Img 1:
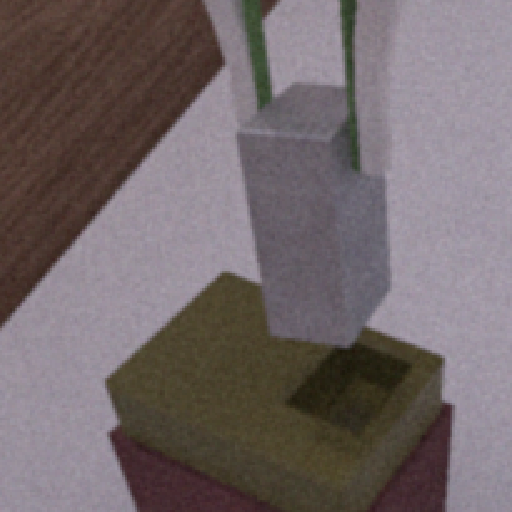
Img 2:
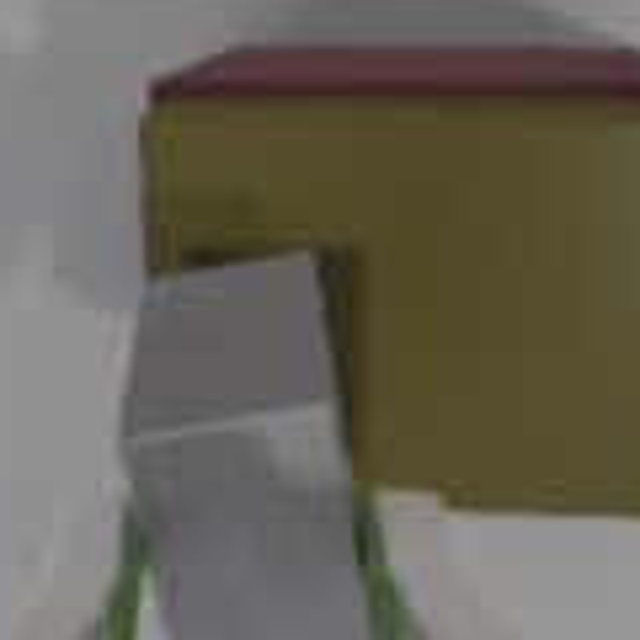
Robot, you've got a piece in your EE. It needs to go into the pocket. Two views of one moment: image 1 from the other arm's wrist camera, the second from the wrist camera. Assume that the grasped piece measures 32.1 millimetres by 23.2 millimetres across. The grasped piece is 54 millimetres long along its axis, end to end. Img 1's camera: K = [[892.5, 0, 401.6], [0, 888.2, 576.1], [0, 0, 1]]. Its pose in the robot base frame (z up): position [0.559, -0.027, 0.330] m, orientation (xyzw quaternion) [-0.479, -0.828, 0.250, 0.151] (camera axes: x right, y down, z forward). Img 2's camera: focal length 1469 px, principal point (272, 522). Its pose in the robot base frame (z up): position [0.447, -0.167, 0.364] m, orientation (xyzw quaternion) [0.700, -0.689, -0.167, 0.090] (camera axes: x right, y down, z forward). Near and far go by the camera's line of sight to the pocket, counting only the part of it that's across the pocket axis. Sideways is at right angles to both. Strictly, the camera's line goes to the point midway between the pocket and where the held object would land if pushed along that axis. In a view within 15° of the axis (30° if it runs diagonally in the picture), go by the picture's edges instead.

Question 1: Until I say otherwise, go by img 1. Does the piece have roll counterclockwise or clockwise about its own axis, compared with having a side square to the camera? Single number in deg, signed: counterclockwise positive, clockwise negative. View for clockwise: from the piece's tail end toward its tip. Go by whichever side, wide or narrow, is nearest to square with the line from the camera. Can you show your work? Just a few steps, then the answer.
Across its tip, its midline runs from (296, 307) to (369, 318)
Square to the camera, that would run from (293, 316) to (371, 308)
So it's rolled about 26° clockwise
=> -26
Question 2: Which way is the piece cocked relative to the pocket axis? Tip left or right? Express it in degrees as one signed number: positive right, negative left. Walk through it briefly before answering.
Tip at (332, 312)
50 mm back along its center line: (311, 125)
If it were straight, that would be at (321, 141)
The difference has a component of 8.7 px left
At about 4.25 px/mm, that's 8.7 / 4.25 = 2.0 mm
Its tail end leans asin(2.0 / 50) = 2° that way, so its tip points right
=> 2
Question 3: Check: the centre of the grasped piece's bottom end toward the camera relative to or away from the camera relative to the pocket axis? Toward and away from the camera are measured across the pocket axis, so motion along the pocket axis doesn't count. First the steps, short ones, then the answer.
Img 1: tip at (332, 312), pocket at (349, 379)
Img 2: tip at (250, 372), pocket at (272, 363)
Let g be the gap along the axis, d the offset away from img 1's camera, and s the offset to the right in img 1
s ≈ -3.9 mm
In img 1 it looks 18.4 mm out along the axis: 0.73 g + 0.69 d + 0.01 s = 18.4
In img 2 it looks -2.5 mm across the axis (right is positive): 0.84 d - 0.55 s = -2.5
Solving: g = 30.5 mm, d = -5.5 mm
=> Toward
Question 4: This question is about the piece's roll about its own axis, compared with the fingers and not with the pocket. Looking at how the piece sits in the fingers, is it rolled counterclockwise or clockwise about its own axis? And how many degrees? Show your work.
Across its tip, its midline runs from (296, 307) to (369, 318)
Square in the fingers, that would run from (300, 304) to (366, 321)
So it's rolled about 10° counterclockwise
=> 10° counterclockwise
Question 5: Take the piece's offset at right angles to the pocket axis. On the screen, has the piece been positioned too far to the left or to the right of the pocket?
It has been positioned too far to the left.
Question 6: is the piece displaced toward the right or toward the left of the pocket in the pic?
toward the left
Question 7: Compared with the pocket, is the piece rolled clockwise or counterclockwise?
Counterclockwise
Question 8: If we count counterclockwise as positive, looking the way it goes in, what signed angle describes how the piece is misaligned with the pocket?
10°
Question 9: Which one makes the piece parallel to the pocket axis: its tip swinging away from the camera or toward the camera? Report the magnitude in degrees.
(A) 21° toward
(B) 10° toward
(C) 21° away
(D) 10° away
D
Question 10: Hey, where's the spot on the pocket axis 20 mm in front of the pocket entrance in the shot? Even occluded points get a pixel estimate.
(347, 328)
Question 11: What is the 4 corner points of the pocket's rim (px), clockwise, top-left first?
(343, 332), (414, 360), (356, 430), (283, 398)
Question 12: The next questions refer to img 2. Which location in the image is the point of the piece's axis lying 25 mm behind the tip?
(251, 445)
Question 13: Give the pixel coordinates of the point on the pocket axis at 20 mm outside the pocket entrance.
(258, 397)
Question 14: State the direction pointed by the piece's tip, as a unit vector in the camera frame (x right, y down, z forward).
[-0.02, -0.46, 0.89]
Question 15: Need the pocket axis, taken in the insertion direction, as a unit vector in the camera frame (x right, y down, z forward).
[0.11, -0.36, 0.93]
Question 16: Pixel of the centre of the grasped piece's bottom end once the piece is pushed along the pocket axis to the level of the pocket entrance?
(273, 322)
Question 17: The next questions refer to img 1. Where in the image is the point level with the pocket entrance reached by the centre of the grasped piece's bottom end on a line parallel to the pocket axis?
(338, 392)
